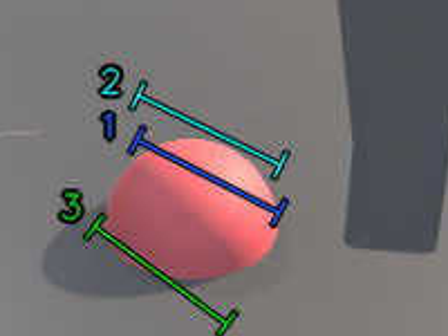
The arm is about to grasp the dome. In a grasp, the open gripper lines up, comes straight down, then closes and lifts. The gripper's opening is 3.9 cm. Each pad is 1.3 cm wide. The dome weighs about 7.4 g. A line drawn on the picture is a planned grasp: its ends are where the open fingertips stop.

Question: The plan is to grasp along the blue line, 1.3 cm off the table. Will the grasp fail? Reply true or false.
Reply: true
